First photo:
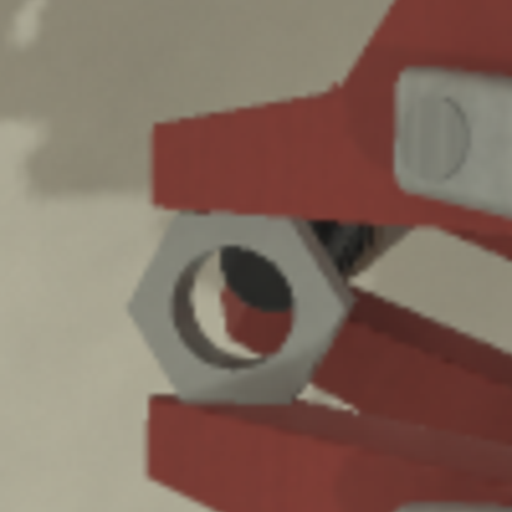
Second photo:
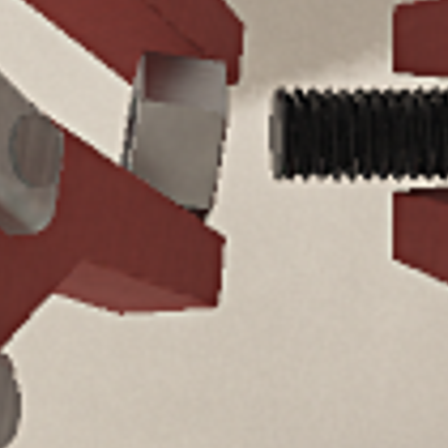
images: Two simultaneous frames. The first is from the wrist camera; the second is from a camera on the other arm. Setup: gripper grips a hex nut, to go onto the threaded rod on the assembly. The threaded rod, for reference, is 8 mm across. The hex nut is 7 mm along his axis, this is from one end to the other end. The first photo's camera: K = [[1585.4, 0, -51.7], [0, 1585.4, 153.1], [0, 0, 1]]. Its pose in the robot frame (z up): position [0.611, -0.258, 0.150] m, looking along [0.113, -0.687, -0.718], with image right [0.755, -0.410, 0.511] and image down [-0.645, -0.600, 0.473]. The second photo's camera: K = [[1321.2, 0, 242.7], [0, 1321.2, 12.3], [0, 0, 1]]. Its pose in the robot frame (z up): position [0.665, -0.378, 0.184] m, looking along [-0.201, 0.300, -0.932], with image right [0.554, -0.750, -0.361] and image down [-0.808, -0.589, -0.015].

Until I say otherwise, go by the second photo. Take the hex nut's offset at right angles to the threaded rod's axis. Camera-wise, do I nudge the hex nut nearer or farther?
farther
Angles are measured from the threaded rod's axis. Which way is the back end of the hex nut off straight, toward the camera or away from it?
Toward the camera, by 3.1°.
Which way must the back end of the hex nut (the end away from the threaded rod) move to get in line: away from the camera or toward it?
Away from the camera
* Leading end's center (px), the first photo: (250, 299)
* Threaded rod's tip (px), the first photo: (268, 263)
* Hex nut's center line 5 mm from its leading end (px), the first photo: (237, 305)
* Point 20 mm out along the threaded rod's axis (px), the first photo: (181, 321)
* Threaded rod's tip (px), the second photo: (274, 134)
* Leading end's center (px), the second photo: (211, 153)
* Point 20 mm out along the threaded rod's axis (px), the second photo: (27, 135)
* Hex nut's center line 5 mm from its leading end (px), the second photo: (150, 143)
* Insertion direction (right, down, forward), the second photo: [0.99, 0.01, 0.11]
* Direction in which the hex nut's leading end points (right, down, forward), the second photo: [0.98, 0.17, 0.14]
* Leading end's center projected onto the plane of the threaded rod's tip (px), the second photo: (276, 153)
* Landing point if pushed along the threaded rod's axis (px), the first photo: (270, 284)
